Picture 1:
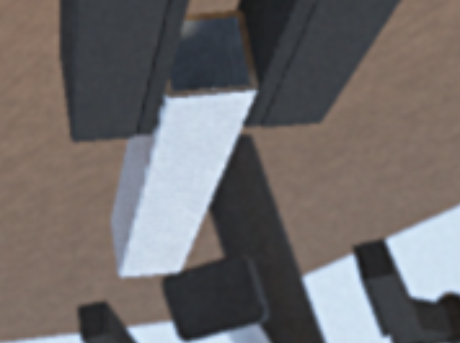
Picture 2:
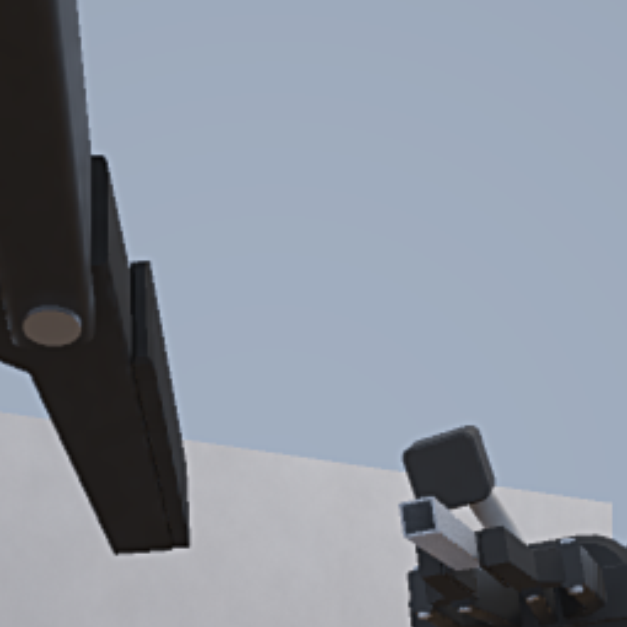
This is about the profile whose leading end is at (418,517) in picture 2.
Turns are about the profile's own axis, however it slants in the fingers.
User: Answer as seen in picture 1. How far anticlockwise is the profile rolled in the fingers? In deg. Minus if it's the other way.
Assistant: 0
